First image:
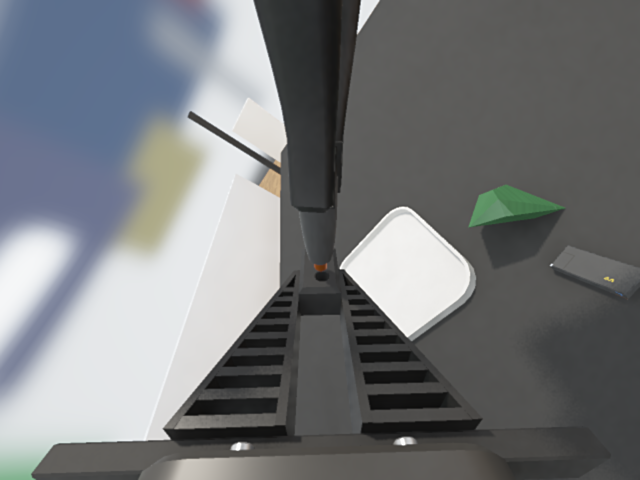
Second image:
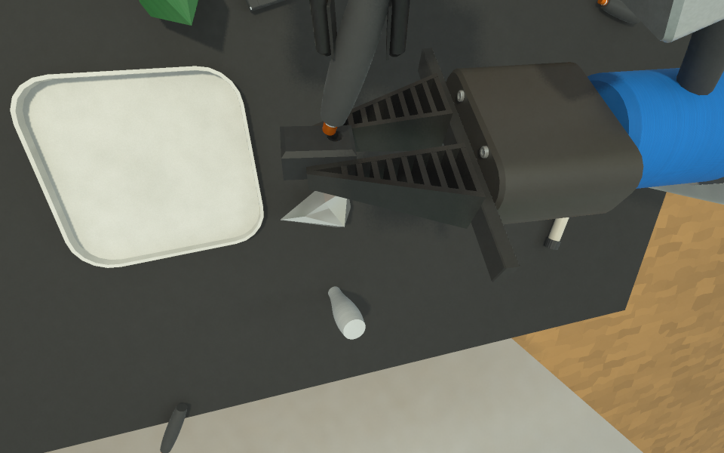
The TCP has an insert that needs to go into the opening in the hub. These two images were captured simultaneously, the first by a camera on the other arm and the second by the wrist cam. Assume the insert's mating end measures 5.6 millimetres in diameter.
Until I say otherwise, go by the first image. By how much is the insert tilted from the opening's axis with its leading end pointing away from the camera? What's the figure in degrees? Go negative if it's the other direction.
+11

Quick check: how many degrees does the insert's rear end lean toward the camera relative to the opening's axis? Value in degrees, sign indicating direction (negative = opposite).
+11

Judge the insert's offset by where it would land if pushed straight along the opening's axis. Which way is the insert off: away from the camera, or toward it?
away

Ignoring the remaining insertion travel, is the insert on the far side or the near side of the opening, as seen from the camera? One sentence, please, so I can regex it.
It is on the far side.
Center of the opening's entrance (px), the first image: (322, 276)
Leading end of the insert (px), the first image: (320, 266)
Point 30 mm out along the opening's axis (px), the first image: (321, 215)
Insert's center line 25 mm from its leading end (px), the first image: (318, 223)
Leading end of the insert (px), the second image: (328, 130)
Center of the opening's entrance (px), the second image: (334, 135)
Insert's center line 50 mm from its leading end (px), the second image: (366, 10)
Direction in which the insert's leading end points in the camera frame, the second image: [-0.30, 0.49, 0.82]
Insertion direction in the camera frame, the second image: [-0.12, 0.51, 0.85]
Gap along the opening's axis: 3 mm
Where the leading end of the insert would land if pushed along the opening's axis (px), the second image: (328, 136)
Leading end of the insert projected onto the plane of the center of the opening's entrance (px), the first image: (320, 272)

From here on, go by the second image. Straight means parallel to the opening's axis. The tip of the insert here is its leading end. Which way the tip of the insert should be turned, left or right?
It should be turned to the right.

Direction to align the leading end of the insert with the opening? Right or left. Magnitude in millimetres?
Right, 3 mm

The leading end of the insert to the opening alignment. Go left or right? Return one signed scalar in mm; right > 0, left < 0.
+3
